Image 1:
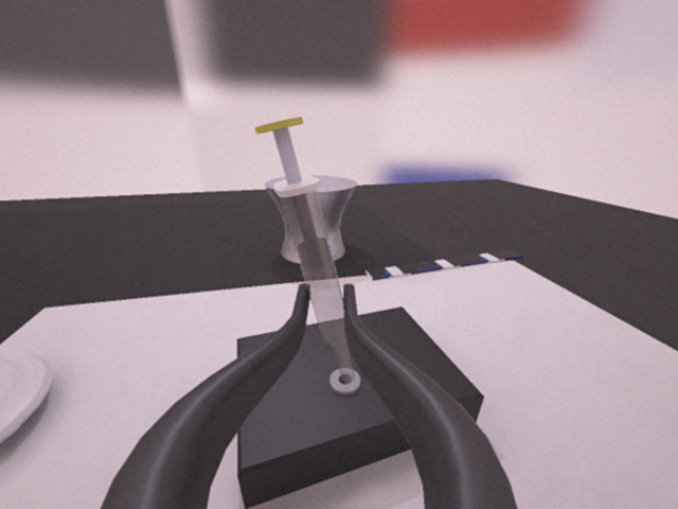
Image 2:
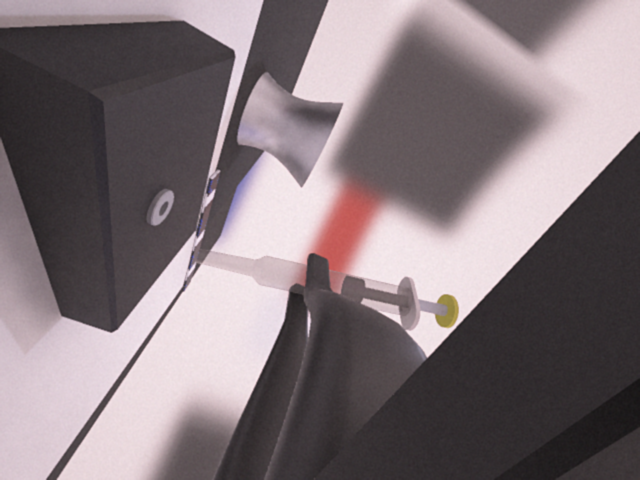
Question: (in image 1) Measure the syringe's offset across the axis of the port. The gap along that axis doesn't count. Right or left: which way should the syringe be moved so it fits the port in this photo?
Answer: left
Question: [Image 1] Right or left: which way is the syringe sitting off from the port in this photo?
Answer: right
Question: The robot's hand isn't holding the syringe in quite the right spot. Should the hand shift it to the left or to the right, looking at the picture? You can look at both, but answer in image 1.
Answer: It should shift it to the left.
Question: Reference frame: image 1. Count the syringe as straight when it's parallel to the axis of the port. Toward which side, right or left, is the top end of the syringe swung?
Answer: left
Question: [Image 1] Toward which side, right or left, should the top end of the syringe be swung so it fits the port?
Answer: right
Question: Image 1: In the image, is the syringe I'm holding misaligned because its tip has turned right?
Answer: Yes
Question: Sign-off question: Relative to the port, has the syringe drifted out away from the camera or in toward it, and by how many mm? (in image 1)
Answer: In toward the camera, 19 mm
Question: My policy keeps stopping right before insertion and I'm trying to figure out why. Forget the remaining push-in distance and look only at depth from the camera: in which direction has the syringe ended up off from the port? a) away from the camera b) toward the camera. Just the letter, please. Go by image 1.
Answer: b
